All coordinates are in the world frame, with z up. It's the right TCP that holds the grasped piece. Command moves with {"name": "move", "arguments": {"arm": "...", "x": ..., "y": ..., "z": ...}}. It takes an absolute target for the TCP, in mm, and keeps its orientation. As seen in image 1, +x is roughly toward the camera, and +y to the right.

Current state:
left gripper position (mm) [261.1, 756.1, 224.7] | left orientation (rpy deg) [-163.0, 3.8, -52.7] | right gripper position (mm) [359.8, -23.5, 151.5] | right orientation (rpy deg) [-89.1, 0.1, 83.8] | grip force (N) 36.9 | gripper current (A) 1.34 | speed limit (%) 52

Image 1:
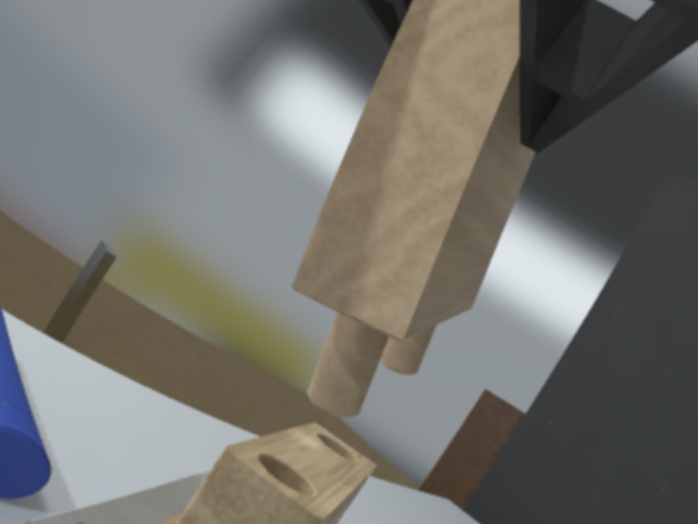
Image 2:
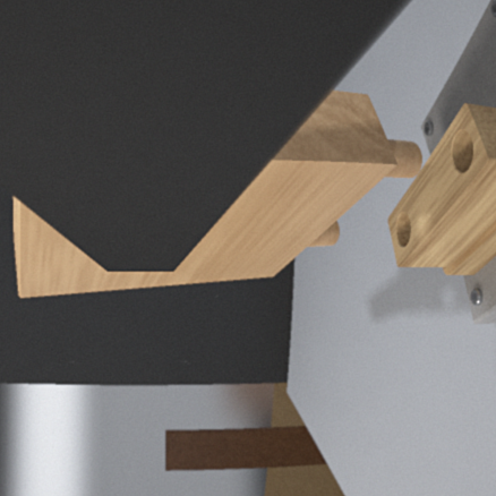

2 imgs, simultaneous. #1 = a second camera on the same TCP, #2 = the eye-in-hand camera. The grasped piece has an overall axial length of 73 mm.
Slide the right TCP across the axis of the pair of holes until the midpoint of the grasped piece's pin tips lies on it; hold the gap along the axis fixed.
{"name": "move", "arguments": {"arm": "right", "x": 362.5, "y": -23.6, "z": 151.5}}
